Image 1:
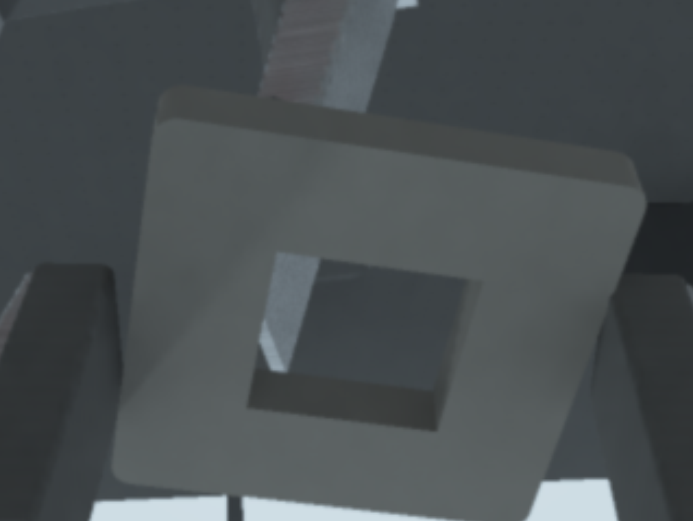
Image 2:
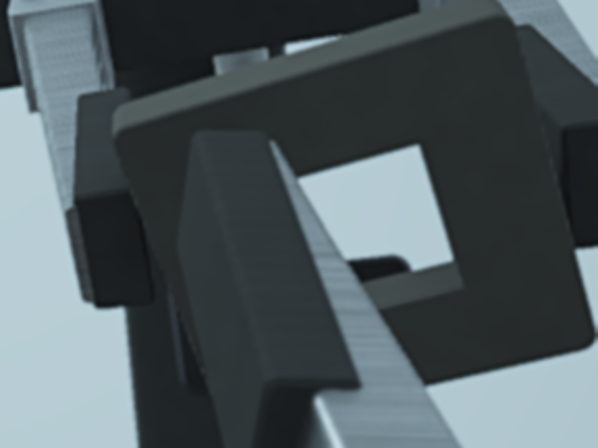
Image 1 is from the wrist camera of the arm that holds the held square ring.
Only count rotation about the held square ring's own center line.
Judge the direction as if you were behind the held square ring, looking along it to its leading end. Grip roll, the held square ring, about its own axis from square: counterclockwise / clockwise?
clockwise
